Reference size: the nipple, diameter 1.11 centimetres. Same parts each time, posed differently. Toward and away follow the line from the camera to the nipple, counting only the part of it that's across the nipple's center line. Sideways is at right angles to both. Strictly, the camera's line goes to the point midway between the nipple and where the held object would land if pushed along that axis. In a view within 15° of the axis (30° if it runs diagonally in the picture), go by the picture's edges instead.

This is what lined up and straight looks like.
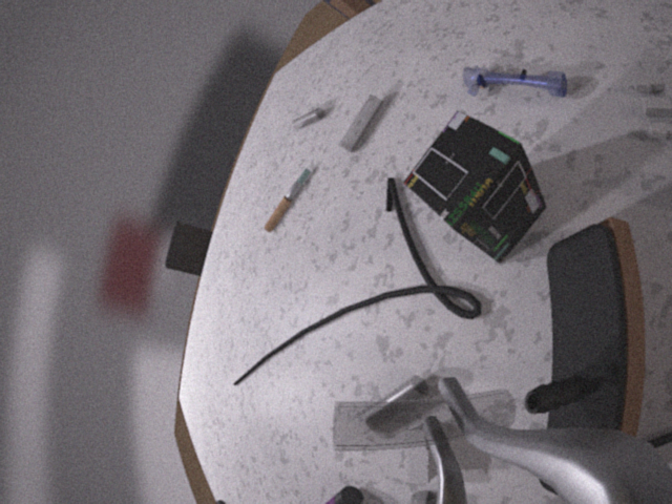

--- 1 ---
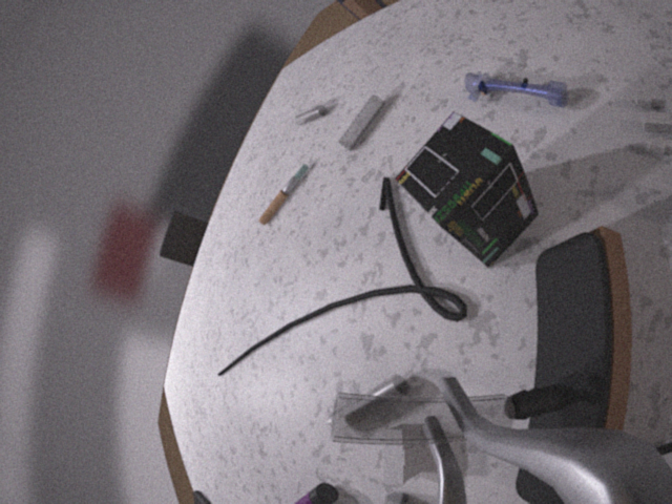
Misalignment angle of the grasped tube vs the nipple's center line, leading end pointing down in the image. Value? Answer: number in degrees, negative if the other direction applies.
+2
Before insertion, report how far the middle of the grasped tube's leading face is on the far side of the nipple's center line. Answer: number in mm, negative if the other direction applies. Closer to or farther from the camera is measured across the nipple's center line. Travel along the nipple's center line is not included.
-1.5

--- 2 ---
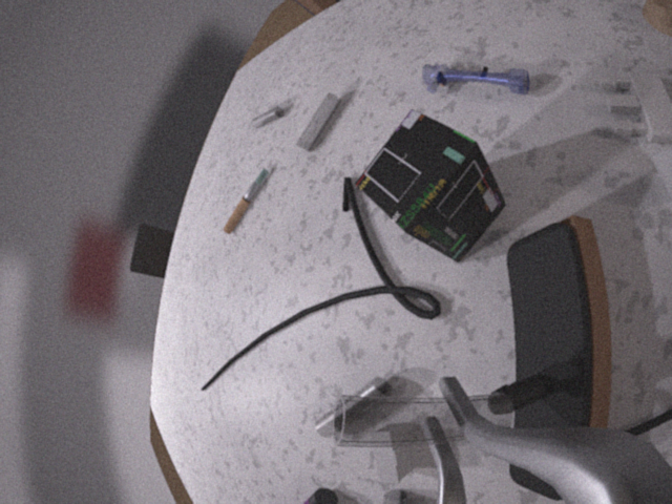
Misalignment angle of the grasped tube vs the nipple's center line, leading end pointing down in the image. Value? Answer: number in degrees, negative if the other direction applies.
+8
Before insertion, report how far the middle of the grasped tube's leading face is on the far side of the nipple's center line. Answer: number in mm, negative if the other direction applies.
-3.0

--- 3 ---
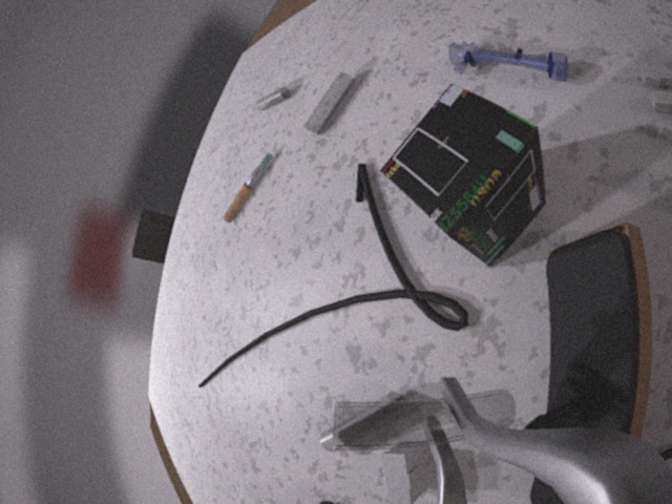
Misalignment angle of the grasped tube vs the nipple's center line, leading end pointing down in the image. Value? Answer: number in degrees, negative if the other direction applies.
+5
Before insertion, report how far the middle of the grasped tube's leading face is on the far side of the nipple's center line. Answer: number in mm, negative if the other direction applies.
+6.2

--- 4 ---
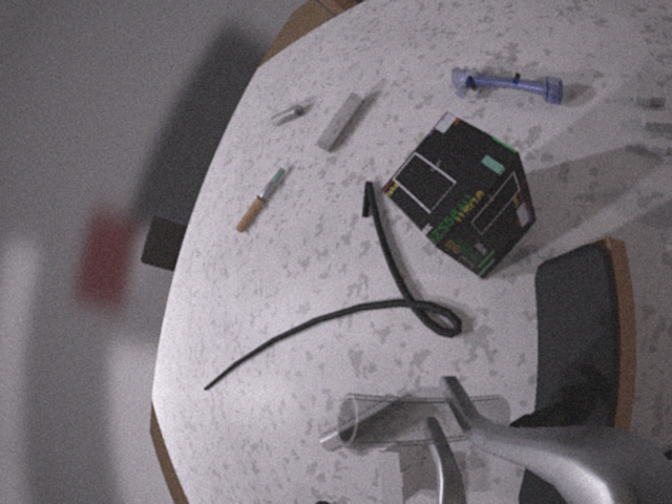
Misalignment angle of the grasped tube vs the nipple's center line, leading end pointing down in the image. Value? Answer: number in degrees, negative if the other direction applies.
+4
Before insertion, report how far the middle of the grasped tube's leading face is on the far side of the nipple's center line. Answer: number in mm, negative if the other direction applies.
+5.2

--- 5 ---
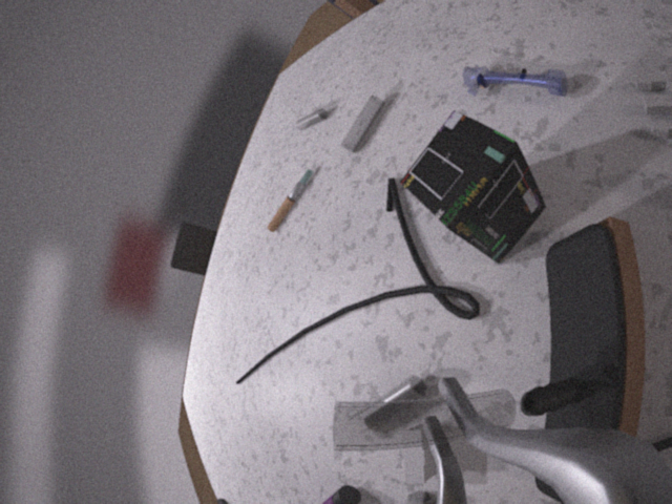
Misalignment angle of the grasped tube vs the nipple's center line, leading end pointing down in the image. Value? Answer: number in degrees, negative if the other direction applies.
-1

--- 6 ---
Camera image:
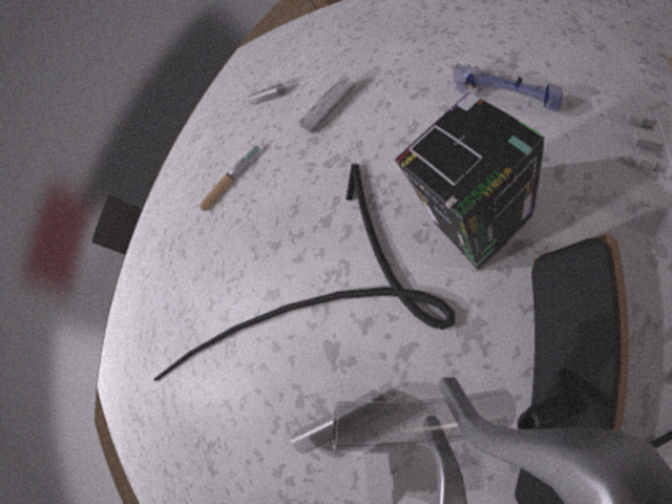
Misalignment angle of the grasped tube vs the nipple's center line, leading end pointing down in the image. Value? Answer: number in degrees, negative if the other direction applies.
+6
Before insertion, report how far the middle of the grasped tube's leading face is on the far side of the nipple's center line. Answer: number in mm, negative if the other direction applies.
+5.1

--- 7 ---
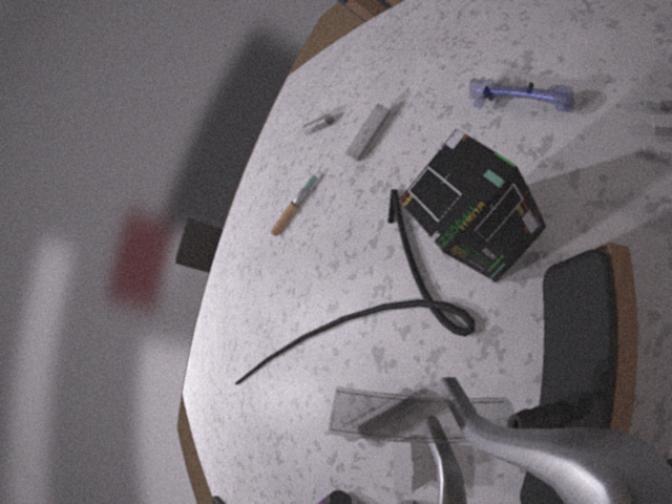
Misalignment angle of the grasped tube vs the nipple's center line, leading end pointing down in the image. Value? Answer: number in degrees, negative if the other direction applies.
+5
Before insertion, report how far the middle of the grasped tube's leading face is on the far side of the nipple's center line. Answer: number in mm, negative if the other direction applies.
-6.0
